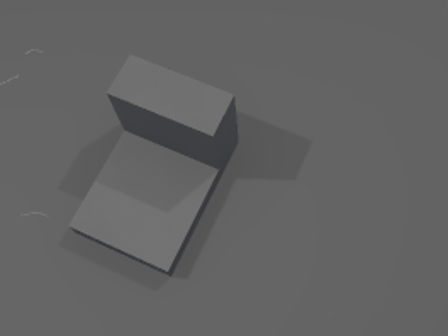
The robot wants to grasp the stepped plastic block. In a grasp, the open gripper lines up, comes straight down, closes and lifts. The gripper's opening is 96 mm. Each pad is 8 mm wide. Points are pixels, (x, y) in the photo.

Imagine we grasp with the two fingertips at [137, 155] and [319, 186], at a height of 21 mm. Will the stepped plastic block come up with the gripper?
No
